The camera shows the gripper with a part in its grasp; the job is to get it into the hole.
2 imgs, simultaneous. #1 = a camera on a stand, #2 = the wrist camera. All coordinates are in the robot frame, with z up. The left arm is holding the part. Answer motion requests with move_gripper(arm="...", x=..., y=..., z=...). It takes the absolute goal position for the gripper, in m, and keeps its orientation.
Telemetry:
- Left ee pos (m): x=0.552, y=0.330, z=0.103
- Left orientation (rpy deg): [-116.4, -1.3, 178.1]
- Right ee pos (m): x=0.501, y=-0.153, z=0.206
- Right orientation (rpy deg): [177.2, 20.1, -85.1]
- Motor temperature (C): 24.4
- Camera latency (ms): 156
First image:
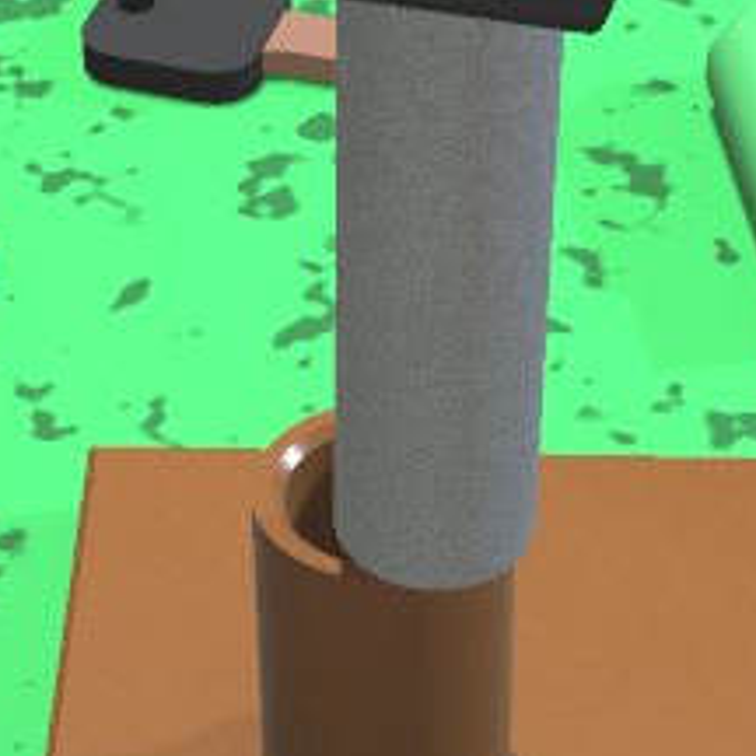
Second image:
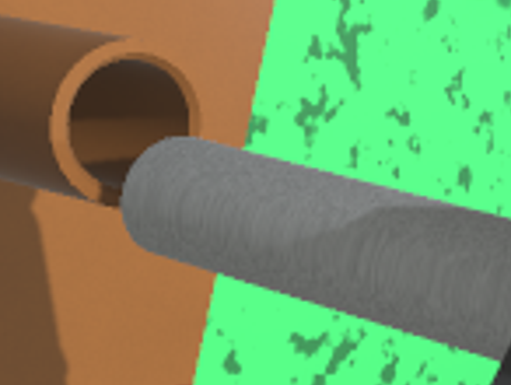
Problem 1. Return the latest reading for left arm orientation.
[-116.4, -1.3, 178.1]
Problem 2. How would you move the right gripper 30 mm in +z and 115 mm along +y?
move_gripper(arm="right", x=0.501, y=-0.038, z=0.236)
